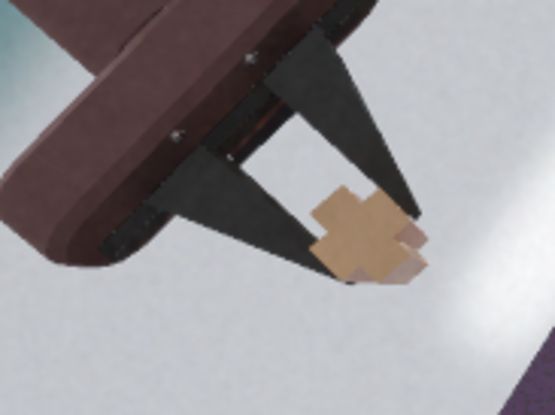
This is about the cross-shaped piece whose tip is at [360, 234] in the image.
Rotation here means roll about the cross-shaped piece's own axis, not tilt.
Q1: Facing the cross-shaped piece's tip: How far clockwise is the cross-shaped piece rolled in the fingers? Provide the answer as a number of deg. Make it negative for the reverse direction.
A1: 4.7
